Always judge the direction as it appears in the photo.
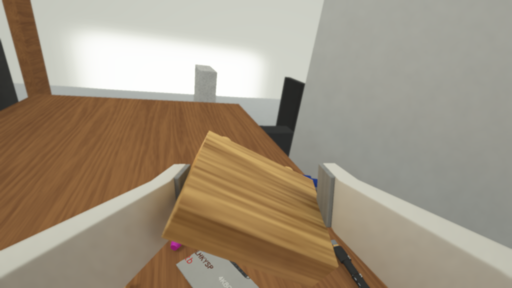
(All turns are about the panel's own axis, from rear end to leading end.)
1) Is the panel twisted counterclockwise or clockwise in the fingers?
clockwise
